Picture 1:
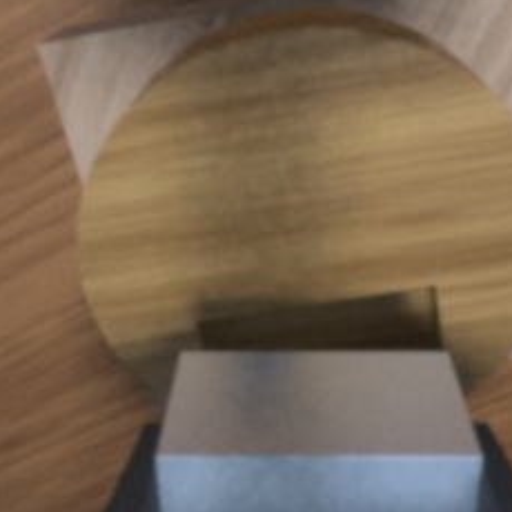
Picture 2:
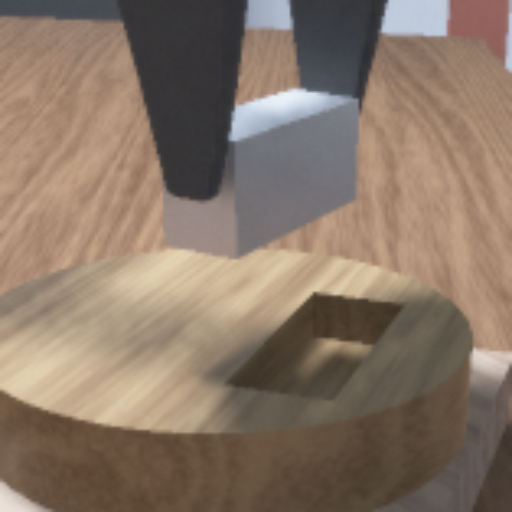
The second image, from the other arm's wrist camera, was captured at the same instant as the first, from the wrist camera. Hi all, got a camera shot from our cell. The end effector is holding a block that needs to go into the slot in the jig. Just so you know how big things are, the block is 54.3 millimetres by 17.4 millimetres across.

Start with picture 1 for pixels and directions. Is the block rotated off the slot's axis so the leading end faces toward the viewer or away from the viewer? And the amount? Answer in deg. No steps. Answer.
0.0°

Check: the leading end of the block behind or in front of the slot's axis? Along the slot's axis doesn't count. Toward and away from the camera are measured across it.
In front

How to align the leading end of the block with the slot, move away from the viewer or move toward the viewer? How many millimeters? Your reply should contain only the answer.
Away, 13 mm

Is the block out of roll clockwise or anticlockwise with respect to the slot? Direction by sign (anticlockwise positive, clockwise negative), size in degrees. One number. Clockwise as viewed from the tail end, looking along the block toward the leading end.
-10.4

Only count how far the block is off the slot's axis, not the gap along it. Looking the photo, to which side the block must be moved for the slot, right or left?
Right
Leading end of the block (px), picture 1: [313, 385]
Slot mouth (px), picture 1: [322, 342]
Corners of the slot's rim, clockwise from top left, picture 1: [195, 321], [435, 284], [445, 362], [216, 396]
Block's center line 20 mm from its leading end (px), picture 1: [317, 472]
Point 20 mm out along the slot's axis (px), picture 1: [326, 404]
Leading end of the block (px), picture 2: [267, 221]
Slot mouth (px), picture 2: [322, 340]
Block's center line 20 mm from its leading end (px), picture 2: [267, 132]
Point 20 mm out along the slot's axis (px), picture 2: [323, 259]
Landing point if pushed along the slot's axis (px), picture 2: [267, 334]
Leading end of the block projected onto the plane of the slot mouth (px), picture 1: [310, 300]

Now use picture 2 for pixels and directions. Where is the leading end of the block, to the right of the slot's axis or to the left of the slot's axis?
Left

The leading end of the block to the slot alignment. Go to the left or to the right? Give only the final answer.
Right
